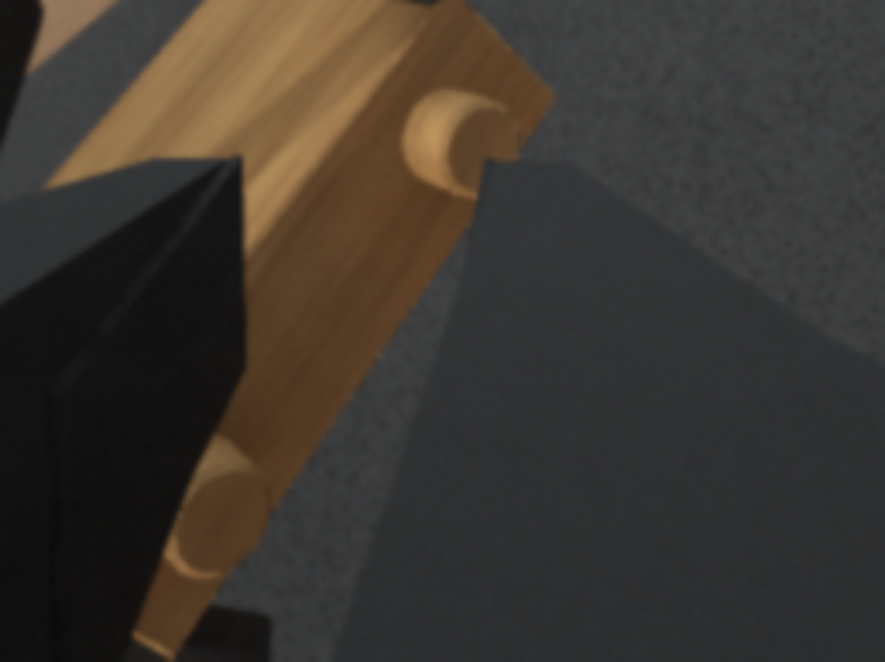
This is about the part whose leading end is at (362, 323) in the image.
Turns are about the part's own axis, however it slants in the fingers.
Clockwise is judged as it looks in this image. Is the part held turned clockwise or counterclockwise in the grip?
Clockwise
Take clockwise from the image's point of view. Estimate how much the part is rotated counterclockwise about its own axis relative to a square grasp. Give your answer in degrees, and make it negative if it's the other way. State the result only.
-27
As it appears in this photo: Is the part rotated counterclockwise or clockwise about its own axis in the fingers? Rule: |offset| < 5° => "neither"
Clockwise
